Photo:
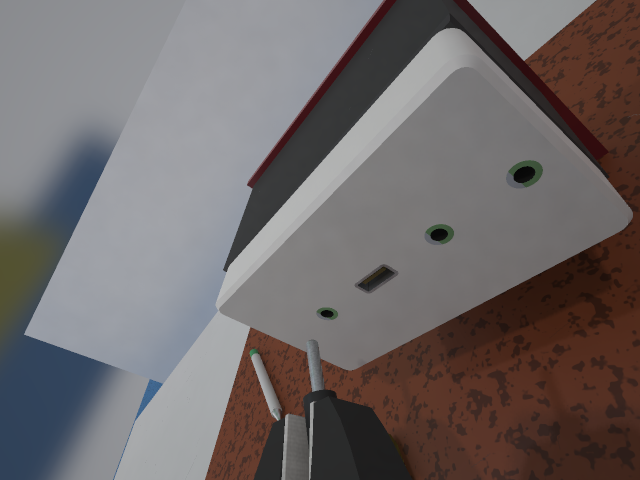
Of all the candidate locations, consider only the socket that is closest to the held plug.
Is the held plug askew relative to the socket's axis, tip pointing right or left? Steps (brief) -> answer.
Tip at (311, 341)
10 mm back along its center line: (315, 370)
If it were straight, that would be at (308, 370)
The difference has a component of 7.7 px right
At about 3.25 px/mm, that's 7.7 / 3.25 = 2.4 mm
Its back end leans asin(2.4 / 10) = 14° that way, so its tip points left
Final answer: left

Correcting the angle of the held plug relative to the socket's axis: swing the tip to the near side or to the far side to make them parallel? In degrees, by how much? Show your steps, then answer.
Tip at (311, 341)
10 mm back along its center line: (315, 370)
If it were straight, that would be at (308, 370)
The difference has a component of 0.4 px to the far side
At about 1.54 px/mm, that's 0.4 / 1.54 = 0.3 mm
Its back end leans asin(0.3 / 10) = 2° that way, so its tip points to the near side
Final answer: far side, 2 degrees

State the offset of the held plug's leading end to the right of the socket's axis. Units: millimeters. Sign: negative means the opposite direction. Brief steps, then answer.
Tip at (311, 341), socket at (327, 313)
Gap along the axis ≈ 13.3 mm
Pushed straight in, it lands at (315, 308)
Its miss has a component of 12.1 px left
Scale that way ≈ 2.82 px/mm
Offset = 12.1 / 2.82 = 4.3 mm
Final answer: -4.3

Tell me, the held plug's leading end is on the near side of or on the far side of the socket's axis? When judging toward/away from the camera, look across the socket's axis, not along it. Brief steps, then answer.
Tip at (311, 341), socket at (327, 313)
Gap along the axis ≈ 13.3 mm
Pushed straight in, it lands at (315, 308)
Its miss has a component of 4.4 px to the near side
Scale that way ≈ 1.65 px/mm
Offset = 4.4 / 1.65 = 2.7 mm
Final answer: near side

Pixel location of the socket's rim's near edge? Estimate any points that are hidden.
(327, 309)

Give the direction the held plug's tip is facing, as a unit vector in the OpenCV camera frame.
[-0.15, -0.71, 0.68]

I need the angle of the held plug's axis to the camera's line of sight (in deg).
62 degrees
